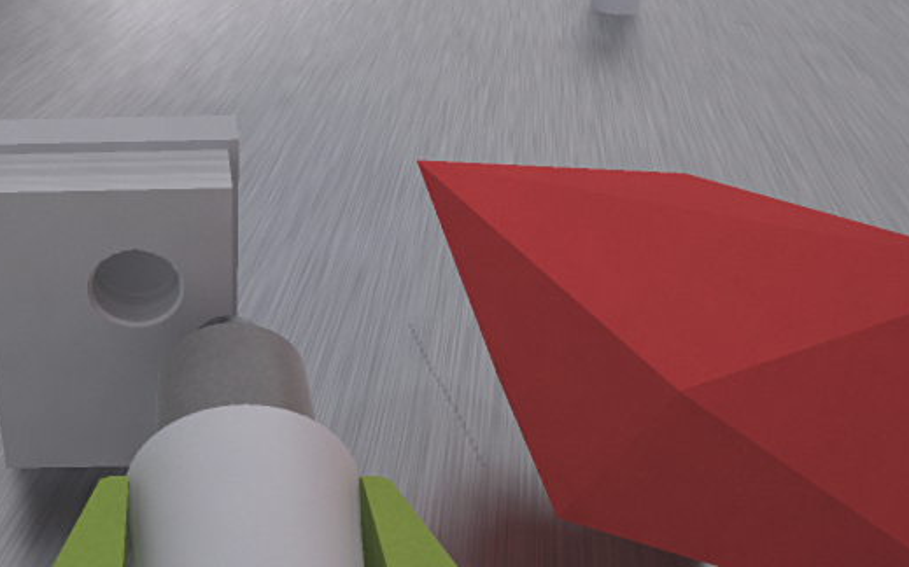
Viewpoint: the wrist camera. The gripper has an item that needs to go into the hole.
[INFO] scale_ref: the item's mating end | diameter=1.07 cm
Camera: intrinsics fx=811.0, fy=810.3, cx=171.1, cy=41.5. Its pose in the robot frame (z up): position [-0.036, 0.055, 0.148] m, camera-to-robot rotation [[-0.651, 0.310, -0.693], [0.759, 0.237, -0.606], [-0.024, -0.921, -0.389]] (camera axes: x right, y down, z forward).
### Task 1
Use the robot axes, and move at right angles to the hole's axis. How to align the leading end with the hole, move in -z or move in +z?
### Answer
+z
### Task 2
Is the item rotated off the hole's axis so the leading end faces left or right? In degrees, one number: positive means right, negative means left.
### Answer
0
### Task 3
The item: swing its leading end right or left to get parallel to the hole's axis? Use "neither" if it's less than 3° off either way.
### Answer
neither
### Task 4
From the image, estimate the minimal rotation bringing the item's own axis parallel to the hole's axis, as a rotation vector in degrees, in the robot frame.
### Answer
[0, 0, 0]
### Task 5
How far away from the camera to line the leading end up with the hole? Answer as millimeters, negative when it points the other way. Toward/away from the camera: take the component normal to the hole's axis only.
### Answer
-9
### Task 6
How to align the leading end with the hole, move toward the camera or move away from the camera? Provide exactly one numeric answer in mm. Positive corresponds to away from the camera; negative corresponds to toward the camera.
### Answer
-9
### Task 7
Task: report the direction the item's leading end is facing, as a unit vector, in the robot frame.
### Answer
[-0.76, -0.65, -0.01]
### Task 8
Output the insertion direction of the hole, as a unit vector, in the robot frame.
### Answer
[-0.76, -0.65, 0.00]
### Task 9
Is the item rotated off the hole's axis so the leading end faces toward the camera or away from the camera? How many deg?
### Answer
Away, 1°
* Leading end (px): [228, 344]
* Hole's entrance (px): [135, 289]
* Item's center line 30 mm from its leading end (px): [246, 549]
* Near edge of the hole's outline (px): [134, 252]
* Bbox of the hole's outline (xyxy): [91, 253, 180, 324]
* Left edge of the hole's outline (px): [91, 290]
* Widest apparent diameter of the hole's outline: 89 px
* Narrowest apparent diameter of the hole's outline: 71 px
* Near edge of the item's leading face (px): [229, 315]
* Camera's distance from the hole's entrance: 11.5 cm
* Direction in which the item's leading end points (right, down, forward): [0.00, -0.38, 0.93]
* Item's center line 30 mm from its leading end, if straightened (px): [247, 551]
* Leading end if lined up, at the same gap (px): [135, 291]
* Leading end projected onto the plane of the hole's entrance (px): [228, 342]
